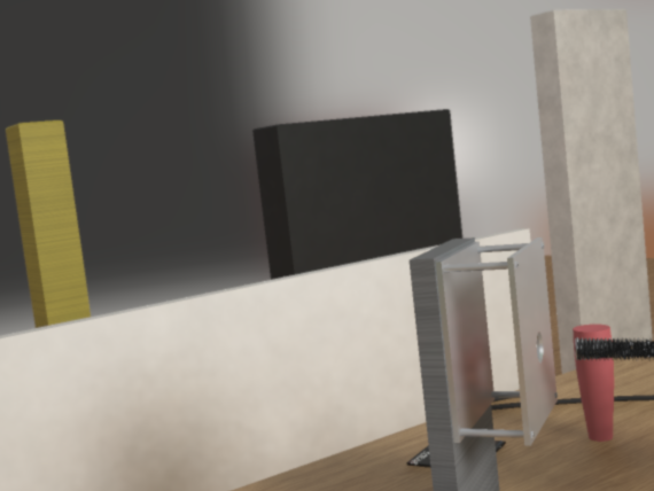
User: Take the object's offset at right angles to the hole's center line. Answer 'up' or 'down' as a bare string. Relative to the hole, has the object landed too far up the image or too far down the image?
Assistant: down
